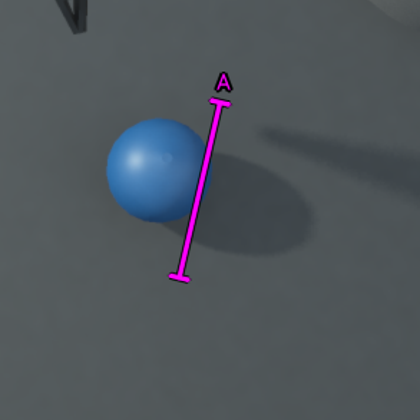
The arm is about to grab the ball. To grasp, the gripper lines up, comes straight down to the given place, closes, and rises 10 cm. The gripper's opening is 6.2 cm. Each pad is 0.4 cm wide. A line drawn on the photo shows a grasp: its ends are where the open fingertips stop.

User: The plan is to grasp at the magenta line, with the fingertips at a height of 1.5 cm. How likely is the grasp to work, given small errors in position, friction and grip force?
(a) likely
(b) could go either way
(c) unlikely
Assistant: c
